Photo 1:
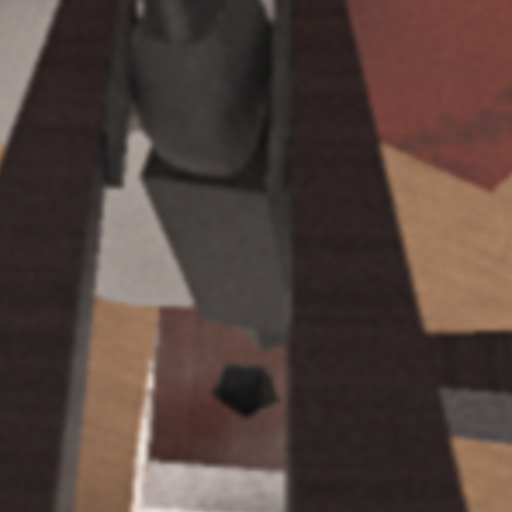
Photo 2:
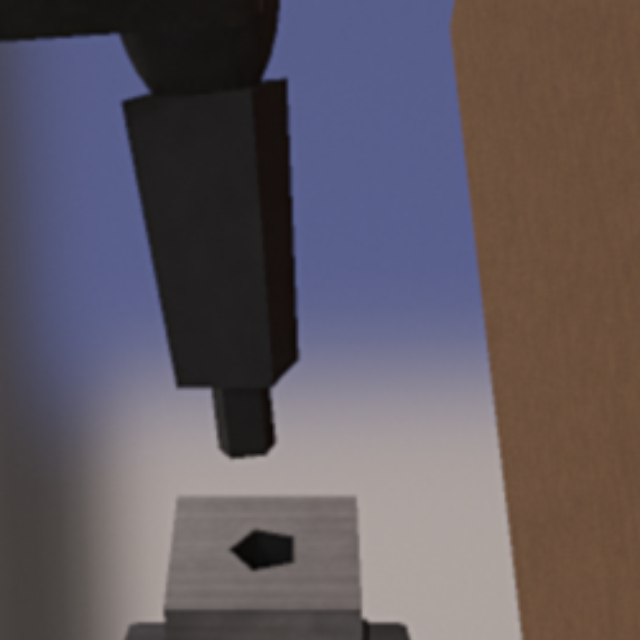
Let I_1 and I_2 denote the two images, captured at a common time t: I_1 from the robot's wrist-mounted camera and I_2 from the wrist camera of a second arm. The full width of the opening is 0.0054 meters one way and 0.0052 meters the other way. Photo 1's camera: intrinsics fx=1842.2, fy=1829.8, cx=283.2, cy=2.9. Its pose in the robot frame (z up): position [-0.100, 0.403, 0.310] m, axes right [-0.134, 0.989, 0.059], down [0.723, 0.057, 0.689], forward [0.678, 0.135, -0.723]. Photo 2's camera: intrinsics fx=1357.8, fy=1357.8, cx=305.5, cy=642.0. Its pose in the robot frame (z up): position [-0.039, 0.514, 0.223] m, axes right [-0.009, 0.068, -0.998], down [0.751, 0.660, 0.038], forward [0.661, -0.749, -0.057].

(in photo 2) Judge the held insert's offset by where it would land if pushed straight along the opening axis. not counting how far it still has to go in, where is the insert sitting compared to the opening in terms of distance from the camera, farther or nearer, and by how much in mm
nearer, 0.8 mm
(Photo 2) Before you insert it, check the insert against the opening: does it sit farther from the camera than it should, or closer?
Closer
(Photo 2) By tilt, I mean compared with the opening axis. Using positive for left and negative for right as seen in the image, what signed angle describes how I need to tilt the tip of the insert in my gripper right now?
5°
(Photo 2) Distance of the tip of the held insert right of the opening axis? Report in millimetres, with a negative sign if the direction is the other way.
-1.1
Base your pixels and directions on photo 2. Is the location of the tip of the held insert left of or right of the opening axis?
left
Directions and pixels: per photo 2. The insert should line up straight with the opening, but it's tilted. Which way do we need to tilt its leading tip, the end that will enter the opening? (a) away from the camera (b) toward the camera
a
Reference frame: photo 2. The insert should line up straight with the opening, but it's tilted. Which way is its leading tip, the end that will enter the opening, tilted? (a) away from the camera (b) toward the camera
b
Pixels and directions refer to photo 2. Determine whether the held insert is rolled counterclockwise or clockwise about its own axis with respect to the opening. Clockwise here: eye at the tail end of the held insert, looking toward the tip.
clockwise
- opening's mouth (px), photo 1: (245, 388)
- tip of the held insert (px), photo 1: (270, 327)
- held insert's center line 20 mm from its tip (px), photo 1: (233, 184)
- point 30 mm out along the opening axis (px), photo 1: (294, 156)
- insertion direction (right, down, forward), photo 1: [-0.13, 0.72, 0.68]
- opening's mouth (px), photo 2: (265, 549)
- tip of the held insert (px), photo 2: (248, 450)
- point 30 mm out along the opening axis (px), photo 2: (256, 204)
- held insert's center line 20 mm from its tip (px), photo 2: (217, 184)
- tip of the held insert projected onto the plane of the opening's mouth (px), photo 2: (251, 555)
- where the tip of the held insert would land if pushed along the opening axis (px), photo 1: (254, 400)
